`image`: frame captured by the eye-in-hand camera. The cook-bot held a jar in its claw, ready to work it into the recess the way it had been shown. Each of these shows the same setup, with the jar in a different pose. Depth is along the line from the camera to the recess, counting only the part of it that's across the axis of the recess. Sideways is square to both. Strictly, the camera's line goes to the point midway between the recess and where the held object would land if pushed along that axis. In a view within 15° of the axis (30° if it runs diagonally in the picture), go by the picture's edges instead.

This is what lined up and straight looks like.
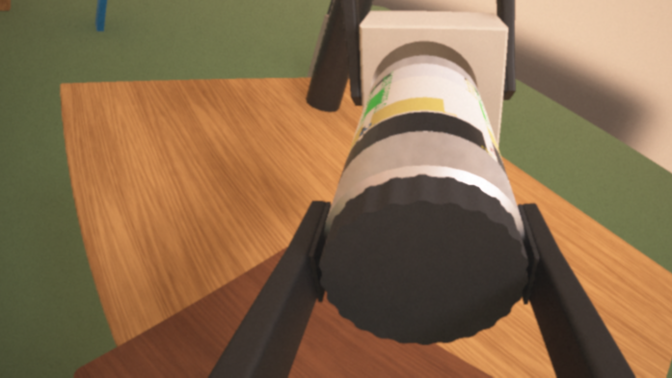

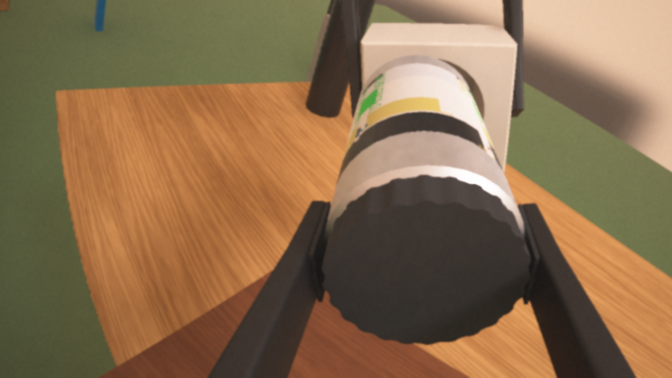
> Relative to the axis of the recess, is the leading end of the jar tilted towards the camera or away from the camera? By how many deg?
0°
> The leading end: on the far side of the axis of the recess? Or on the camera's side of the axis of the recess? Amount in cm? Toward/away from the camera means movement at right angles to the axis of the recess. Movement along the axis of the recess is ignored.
0.64 cm to the camera's side
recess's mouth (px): [428, 112]

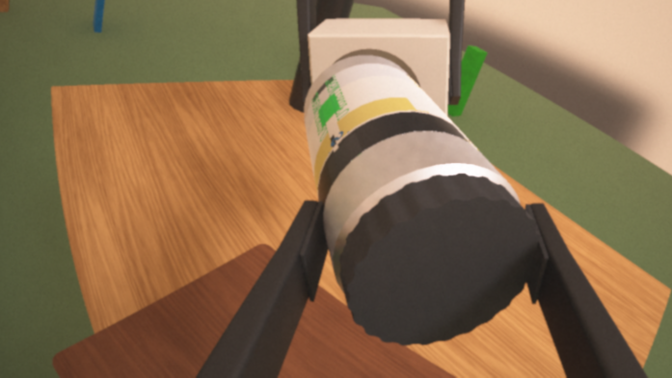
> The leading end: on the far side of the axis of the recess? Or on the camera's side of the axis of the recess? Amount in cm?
0.74 cm to the camera's side
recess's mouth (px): [370, 99]

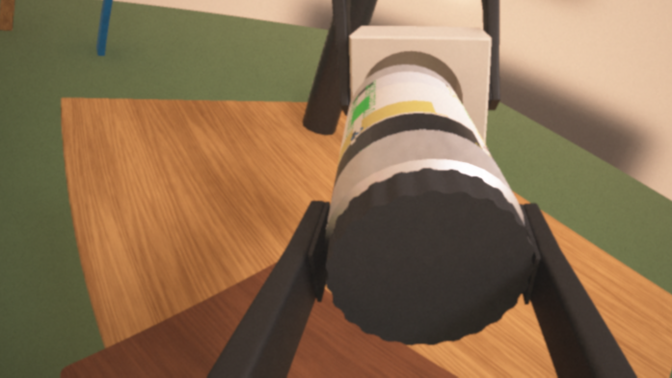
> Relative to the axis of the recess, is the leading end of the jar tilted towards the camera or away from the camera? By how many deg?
1° towards
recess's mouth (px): [411, 102]

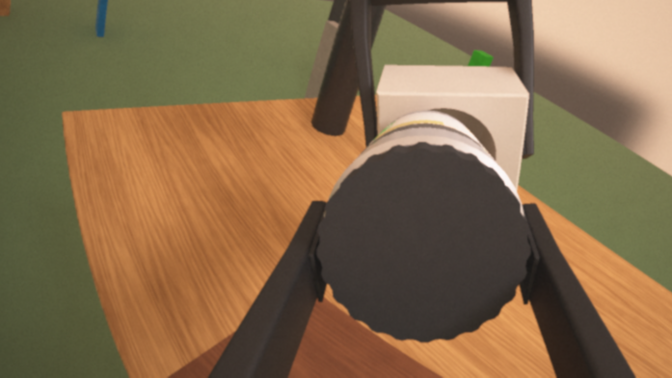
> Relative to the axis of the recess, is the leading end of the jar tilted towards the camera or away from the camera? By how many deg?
19° away
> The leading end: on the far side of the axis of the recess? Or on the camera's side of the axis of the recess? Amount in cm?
0.25 cm to the camera's side
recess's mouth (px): [442, 158]

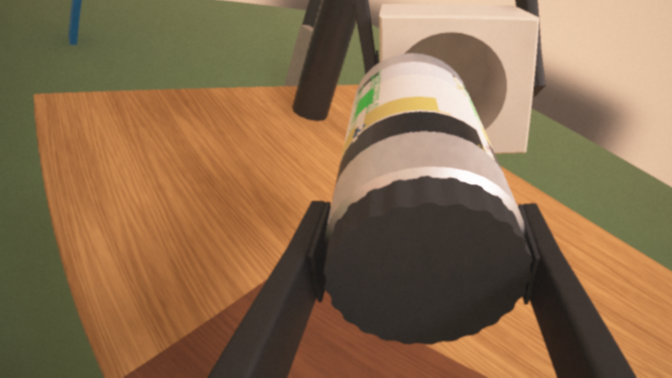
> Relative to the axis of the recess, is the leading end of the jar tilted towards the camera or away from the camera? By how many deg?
2° towards
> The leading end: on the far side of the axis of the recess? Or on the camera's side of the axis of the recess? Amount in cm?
0.31 cm to the far side
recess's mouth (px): [449, 90]

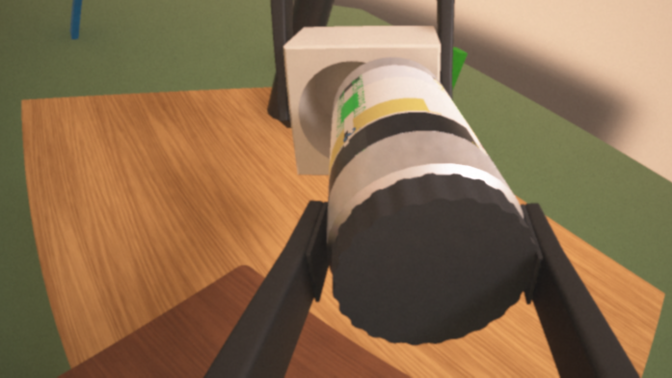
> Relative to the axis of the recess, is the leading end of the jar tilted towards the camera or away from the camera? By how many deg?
2° away
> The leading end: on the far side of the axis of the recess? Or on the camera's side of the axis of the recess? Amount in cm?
0.95 cm to the camera's side
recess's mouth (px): [353, 116]

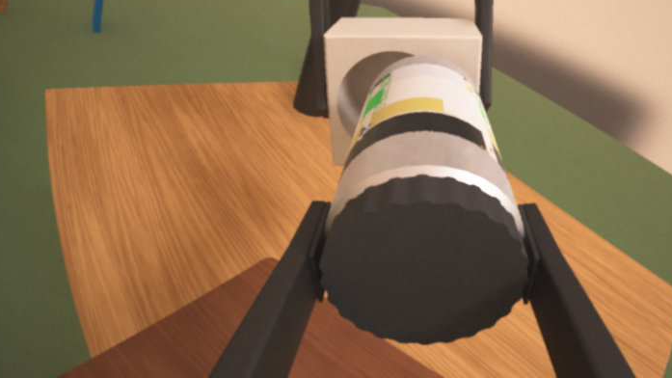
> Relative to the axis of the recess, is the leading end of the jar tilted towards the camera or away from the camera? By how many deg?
0°
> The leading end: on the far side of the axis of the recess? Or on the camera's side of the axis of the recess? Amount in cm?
0.32 cm to the camera's side
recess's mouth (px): [393, 106]
